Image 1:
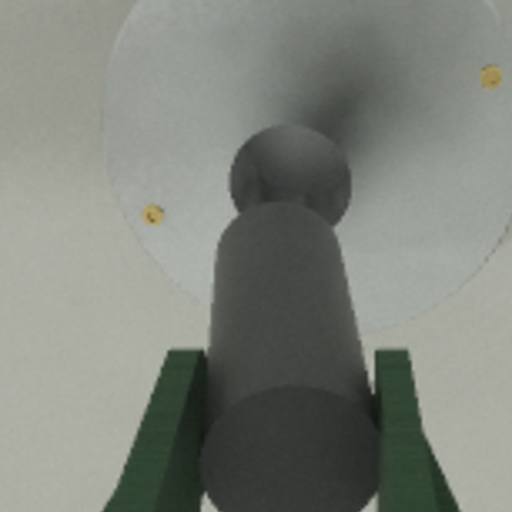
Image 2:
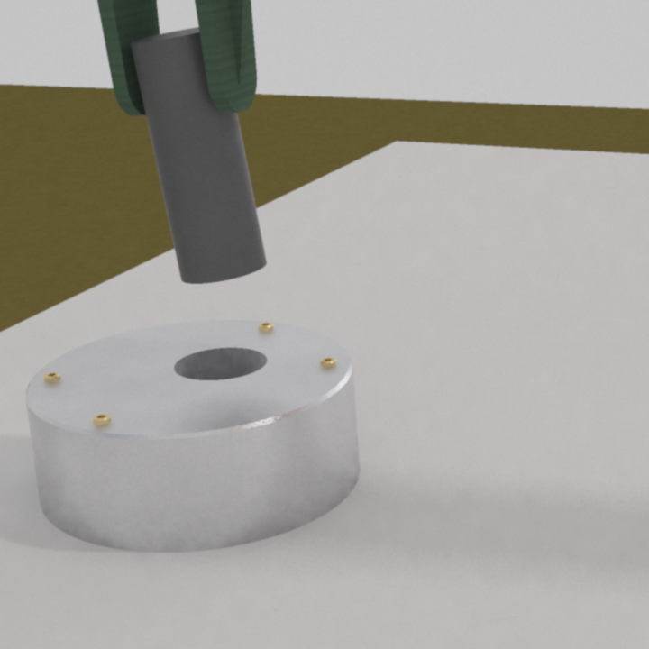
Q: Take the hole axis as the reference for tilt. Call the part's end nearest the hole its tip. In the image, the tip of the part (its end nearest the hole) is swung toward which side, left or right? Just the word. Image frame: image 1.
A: left
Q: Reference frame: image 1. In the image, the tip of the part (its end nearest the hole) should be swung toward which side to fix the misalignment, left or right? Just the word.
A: right
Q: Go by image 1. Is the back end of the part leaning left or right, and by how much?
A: Right, 7°
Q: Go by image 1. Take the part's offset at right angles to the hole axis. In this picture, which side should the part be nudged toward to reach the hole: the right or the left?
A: It should be nudged toward the left.
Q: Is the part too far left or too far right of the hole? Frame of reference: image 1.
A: right
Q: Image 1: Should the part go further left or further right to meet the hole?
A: left
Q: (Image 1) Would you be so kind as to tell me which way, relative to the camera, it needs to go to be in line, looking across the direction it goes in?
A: Toward the camera
